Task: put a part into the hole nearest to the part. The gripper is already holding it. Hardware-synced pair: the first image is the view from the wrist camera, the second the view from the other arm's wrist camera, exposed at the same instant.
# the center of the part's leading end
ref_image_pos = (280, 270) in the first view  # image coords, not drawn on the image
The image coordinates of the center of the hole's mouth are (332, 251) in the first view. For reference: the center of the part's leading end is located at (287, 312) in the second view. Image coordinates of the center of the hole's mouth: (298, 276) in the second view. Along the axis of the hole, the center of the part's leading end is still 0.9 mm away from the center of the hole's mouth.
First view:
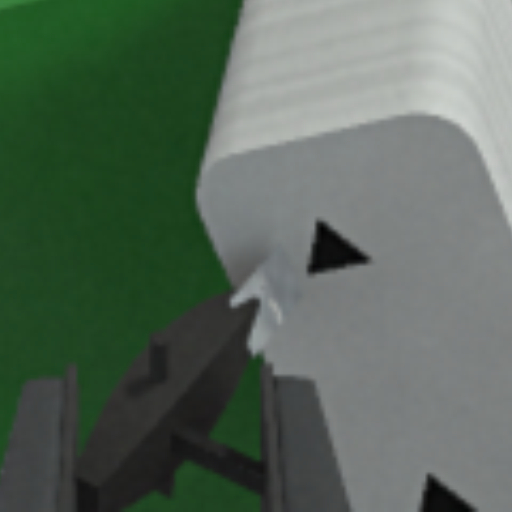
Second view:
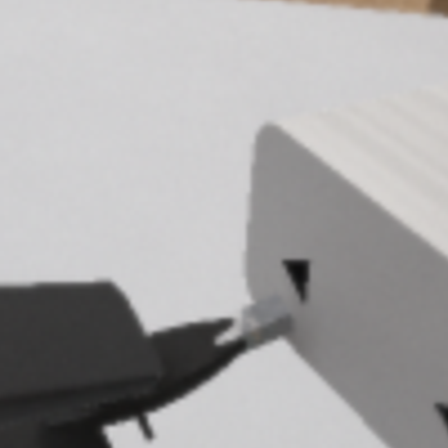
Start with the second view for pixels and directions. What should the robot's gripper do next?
Tilt the part's back end 9° toward the top of the picture and 20° toward the viewer, pivoting on its tip. Turn it 22° anticlockwise, as seen from its back end. Move the part 3.5 mm toward the top of the picture and 2.9 mm toward the viewer. Then push it straight in.
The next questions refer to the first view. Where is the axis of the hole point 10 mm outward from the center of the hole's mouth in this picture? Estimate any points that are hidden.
(320, 338)
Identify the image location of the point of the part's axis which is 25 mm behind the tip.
(113, 465)
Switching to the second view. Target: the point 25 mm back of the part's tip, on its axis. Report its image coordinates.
(76, 405)
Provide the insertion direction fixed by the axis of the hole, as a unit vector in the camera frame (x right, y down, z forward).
[0.93, -0.23, 0.29]
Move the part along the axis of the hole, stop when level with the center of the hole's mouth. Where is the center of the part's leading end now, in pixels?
(295, 310)
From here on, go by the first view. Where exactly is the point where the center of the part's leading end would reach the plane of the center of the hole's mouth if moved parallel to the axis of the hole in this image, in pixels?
(282, 262)
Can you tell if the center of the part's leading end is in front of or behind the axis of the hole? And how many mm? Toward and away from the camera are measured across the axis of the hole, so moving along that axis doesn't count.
Behind, 2.1 mm
